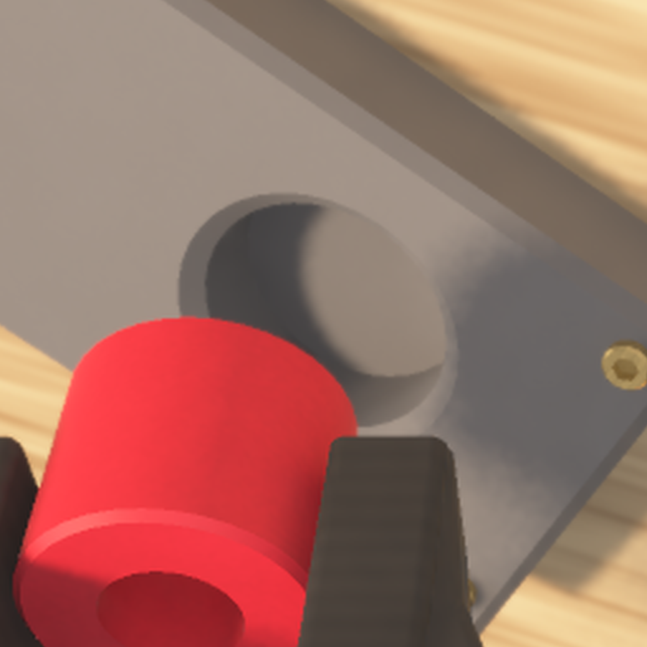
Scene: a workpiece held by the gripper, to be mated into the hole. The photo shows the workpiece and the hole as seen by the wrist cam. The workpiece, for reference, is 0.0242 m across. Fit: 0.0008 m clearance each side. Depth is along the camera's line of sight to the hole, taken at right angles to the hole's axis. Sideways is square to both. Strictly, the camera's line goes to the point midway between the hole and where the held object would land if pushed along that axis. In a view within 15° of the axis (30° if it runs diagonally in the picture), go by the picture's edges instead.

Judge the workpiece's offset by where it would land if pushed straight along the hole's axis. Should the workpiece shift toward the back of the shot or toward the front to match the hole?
Toward the back
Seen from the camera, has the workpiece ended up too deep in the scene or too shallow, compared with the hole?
Too shallow
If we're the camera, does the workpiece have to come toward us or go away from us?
away from us
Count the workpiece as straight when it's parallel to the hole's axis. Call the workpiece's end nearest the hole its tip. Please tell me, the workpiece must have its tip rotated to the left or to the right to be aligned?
To the right.
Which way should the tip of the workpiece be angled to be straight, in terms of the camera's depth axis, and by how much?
Away from the camera, 2°
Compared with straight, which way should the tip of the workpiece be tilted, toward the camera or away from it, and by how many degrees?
Away from the camera, 2°
